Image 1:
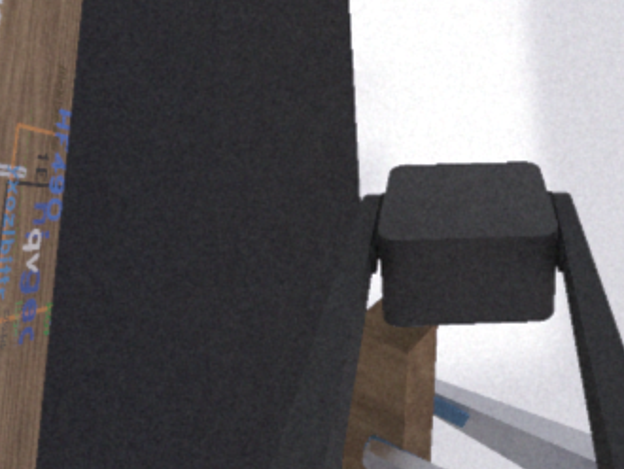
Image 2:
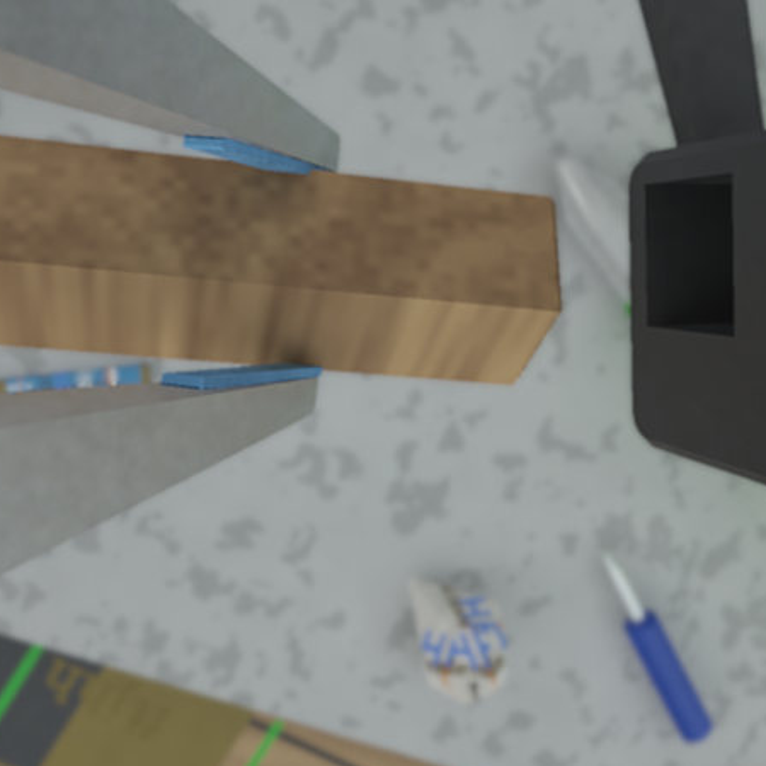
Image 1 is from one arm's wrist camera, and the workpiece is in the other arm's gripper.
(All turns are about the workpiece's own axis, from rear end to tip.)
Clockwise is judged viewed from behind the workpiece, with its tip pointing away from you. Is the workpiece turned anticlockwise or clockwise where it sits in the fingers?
anticlockwise
